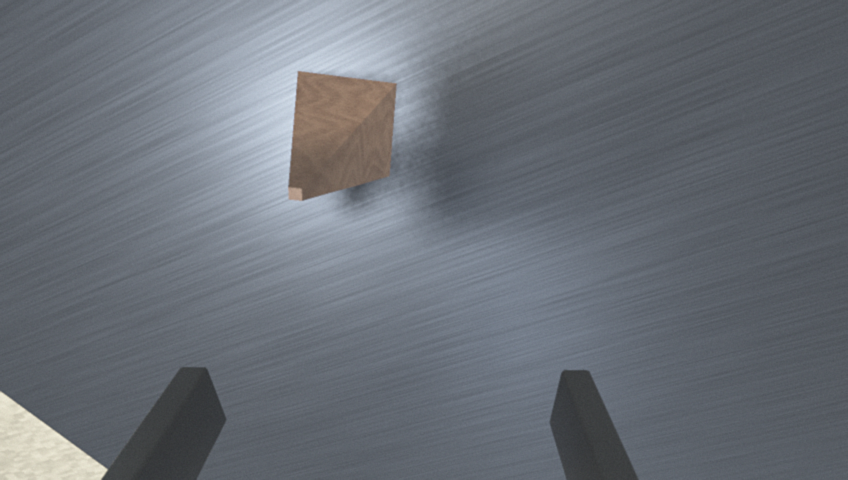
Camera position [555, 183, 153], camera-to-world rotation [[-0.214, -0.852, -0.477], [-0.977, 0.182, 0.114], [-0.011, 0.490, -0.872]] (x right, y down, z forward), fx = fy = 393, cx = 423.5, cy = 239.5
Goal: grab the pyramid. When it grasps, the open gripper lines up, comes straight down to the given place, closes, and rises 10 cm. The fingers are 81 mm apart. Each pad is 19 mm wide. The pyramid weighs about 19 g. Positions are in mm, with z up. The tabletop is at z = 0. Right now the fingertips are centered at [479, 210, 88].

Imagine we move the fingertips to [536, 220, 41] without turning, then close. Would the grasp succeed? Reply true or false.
true
